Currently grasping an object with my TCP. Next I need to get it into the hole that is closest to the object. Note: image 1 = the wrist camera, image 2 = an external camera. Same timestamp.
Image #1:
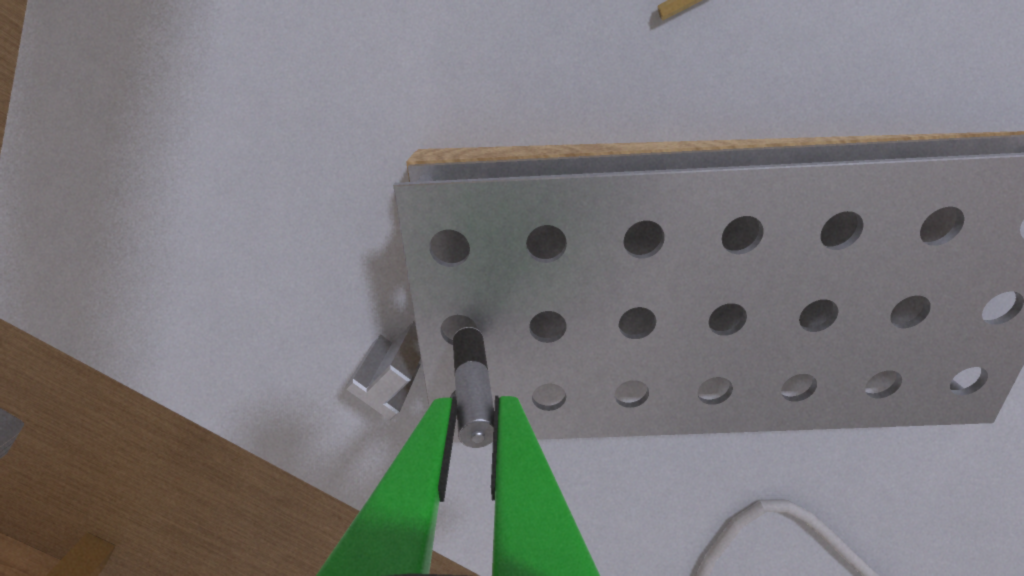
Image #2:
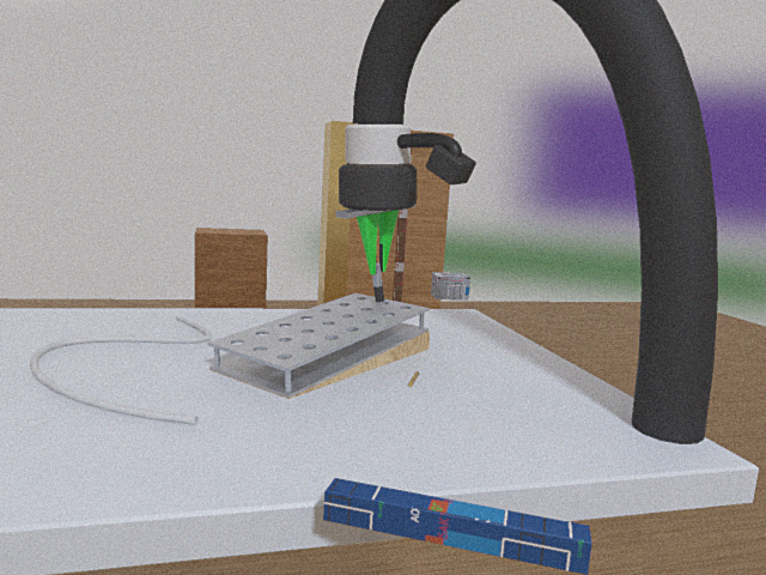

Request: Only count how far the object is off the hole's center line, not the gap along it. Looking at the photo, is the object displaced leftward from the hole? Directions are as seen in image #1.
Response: No
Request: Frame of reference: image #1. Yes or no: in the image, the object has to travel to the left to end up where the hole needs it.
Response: Yes
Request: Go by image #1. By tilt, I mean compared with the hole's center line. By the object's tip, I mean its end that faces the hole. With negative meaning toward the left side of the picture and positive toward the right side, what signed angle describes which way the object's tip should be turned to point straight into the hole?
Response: +8°
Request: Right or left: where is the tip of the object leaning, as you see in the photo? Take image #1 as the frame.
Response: left
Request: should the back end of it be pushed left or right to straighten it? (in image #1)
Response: left
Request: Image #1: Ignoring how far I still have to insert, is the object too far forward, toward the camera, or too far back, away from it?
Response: It's too far back.
